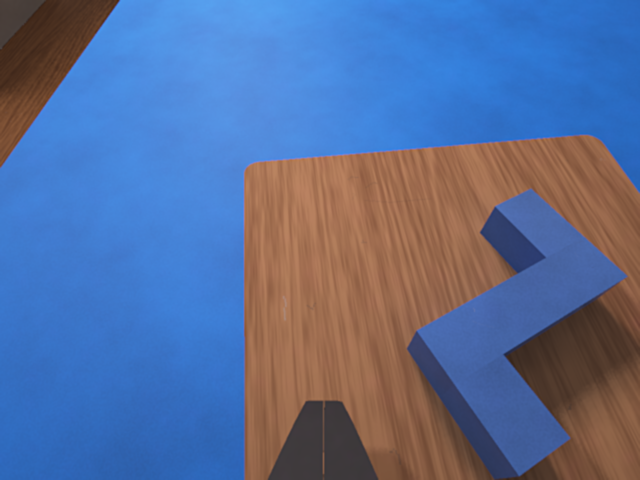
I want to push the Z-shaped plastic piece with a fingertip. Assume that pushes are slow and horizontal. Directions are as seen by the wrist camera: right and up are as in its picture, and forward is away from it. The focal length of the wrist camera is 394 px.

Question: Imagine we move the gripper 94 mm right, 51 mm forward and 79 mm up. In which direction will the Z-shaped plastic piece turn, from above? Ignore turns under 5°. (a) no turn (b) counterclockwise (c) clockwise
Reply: c

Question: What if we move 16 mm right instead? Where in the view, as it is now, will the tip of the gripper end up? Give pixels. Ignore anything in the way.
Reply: (369, 405)

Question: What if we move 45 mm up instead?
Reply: (323, 277)

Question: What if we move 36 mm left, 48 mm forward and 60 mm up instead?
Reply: (248, 236)
